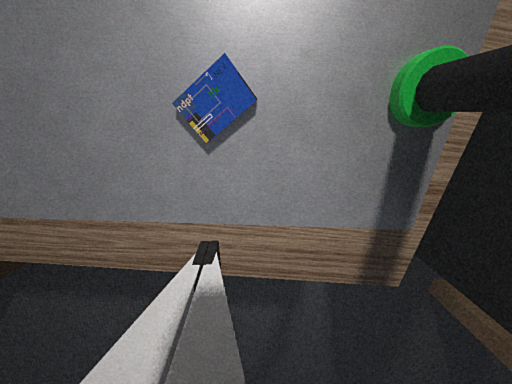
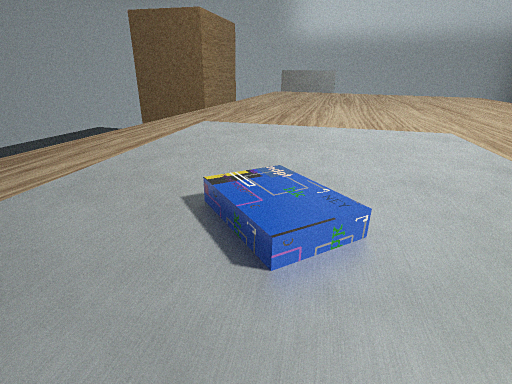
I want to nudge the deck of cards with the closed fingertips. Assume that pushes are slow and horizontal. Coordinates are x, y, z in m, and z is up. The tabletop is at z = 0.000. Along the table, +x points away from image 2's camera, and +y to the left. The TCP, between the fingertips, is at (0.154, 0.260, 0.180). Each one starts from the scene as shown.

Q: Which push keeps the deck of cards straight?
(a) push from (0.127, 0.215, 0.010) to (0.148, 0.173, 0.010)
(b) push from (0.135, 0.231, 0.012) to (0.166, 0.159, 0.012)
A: (a)

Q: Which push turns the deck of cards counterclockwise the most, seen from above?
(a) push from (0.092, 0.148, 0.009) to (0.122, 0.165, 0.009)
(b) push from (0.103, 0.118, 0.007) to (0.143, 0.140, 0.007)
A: (b)

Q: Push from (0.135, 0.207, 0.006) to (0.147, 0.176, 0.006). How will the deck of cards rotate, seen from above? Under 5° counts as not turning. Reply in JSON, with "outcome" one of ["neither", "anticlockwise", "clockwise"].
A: {"outcome": "neither"}

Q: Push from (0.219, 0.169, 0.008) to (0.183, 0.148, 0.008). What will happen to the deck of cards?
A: It slides, and turns clockwise by about 25° (seen from above).

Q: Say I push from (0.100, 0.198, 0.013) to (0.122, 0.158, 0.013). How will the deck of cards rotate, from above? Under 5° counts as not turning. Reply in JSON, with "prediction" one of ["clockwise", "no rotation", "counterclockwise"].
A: {"prediction": "counterclockwise"}

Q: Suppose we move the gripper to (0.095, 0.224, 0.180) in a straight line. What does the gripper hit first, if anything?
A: Nothing

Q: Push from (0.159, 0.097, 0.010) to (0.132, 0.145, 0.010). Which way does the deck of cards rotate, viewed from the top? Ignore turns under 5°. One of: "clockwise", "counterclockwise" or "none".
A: clockwise

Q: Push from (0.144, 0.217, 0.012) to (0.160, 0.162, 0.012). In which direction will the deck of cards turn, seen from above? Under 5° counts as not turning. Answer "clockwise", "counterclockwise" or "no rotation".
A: clockwise
